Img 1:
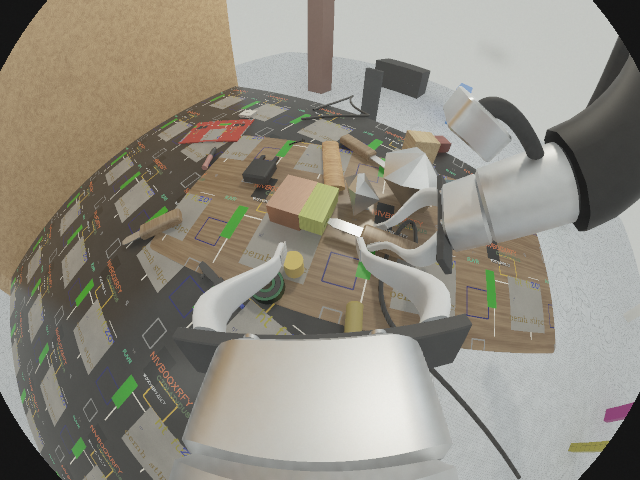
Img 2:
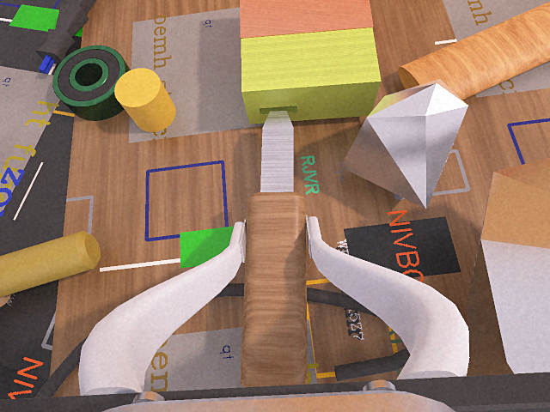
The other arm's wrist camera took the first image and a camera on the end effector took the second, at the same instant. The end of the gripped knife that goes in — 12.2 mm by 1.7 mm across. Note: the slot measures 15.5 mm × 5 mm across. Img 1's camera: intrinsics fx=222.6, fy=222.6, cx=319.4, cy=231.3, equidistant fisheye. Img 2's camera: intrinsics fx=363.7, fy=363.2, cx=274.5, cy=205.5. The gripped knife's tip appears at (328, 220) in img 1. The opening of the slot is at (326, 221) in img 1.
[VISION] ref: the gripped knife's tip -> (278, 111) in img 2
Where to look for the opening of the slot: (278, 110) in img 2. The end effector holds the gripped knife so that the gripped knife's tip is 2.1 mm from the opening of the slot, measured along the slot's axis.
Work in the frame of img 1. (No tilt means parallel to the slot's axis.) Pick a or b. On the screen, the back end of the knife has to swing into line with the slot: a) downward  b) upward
b

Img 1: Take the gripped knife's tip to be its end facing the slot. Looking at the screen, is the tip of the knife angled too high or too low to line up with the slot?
Too high

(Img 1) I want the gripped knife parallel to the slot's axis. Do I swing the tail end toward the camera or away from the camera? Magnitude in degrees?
Away, 1°

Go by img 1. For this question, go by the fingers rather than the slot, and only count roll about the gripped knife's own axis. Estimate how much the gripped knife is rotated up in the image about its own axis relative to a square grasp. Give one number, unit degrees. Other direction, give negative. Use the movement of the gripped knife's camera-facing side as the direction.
0

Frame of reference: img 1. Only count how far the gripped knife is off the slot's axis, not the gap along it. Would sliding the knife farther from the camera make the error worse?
No

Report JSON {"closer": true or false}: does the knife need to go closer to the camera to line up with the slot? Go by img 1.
{"closer": false}

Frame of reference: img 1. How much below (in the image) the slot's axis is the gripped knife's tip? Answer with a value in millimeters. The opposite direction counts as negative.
-1.5

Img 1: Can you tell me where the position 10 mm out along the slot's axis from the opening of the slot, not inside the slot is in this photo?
(335, 224)

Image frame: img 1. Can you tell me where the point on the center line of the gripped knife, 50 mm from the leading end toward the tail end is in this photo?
(373, 237)

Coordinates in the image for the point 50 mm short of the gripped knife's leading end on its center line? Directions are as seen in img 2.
(276, 231)

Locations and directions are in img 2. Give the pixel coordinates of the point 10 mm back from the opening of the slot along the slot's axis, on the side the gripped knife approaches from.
(279, 131)

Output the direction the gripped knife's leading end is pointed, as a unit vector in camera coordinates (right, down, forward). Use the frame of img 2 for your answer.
[0.02, -0.95, 0.31]

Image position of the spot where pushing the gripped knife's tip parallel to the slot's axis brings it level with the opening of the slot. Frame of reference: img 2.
(278, 107)

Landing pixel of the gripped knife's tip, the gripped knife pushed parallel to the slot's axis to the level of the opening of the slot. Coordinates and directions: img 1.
(326, 220)

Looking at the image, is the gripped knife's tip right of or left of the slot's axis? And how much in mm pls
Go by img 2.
Left, 0.1 mm
